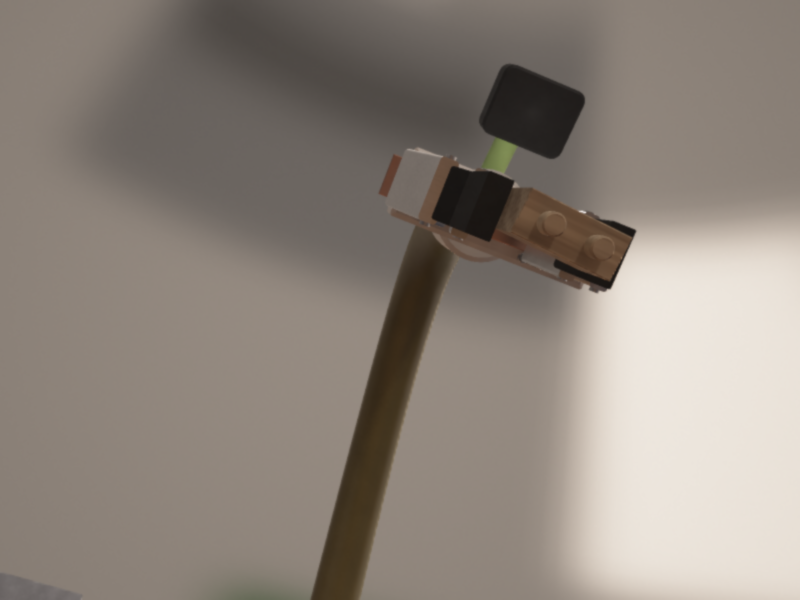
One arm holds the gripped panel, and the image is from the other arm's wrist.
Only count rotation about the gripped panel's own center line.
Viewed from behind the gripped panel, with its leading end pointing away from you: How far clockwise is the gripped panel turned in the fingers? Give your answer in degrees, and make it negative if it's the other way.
-4
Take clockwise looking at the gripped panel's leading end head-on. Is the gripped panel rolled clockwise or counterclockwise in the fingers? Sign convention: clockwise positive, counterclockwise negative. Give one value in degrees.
4
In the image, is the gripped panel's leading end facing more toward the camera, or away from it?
toward
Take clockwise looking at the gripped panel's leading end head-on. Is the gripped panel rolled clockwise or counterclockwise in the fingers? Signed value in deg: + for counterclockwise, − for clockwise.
-4
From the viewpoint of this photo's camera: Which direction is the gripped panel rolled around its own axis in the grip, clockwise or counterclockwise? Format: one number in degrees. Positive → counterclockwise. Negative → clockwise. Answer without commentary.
-4
